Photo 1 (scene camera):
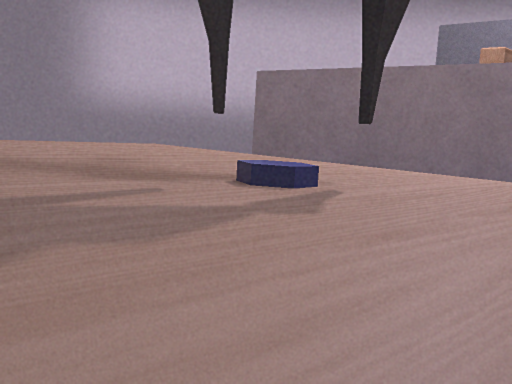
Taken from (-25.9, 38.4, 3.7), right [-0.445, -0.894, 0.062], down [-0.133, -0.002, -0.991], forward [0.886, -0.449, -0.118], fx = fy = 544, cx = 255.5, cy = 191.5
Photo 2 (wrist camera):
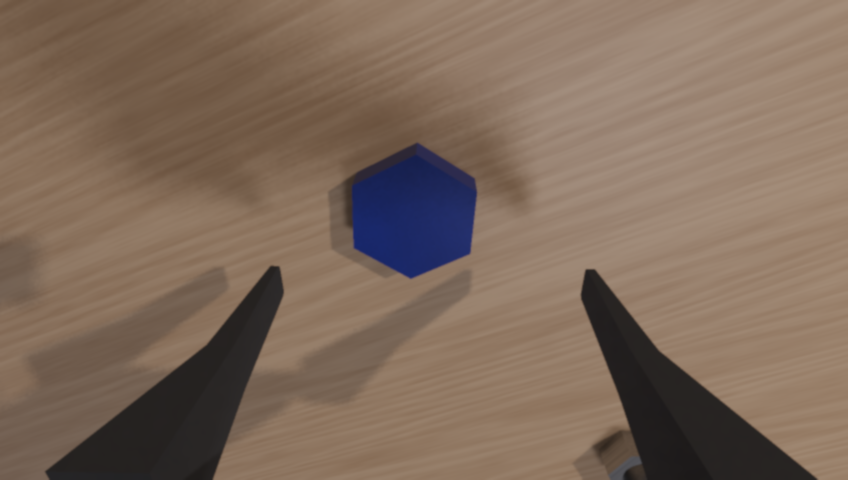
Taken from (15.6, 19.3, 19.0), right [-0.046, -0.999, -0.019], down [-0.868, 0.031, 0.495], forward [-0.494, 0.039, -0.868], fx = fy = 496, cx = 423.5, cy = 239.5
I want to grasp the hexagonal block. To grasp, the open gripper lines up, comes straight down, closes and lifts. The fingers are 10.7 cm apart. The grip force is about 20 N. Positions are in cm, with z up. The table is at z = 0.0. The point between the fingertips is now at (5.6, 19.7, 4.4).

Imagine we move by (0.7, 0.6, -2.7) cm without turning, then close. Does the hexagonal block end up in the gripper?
No

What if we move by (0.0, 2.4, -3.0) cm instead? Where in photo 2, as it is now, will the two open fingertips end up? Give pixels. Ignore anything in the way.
(243, 239) and (503, 242)

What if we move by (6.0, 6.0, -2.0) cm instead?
(89, 103) and (406, 104)

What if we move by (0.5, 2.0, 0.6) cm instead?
(217, 277) and (530, 280)
